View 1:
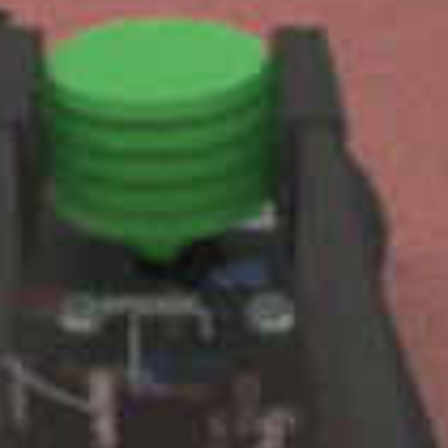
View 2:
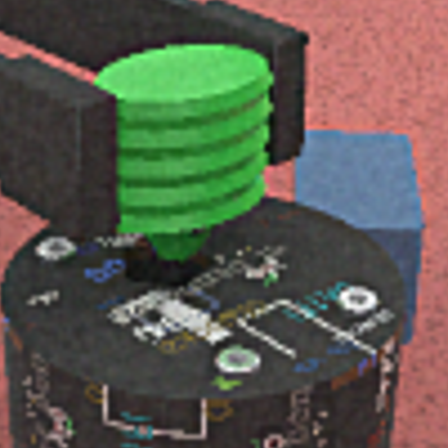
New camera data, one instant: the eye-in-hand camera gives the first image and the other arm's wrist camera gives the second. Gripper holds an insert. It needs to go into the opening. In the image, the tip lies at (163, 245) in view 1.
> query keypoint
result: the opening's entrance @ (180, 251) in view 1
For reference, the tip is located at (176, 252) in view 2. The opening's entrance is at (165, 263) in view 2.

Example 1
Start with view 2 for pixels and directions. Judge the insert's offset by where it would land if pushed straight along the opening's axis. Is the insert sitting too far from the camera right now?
Yes

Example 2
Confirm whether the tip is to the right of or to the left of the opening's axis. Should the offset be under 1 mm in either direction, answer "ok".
Right

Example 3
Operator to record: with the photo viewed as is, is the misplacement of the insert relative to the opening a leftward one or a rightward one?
Rightward
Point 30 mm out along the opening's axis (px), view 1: (181, 80)
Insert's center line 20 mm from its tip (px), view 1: (158, 133)
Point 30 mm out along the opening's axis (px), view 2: (165, 99)
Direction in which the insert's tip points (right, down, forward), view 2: [-0.04, 0.86, 0.51]
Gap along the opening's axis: 1 mm
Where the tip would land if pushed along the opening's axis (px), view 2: (176, 258)
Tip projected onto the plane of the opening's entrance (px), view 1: (163, 251)

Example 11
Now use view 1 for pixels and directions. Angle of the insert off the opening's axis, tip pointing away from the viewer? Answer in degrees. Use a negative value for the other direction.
0
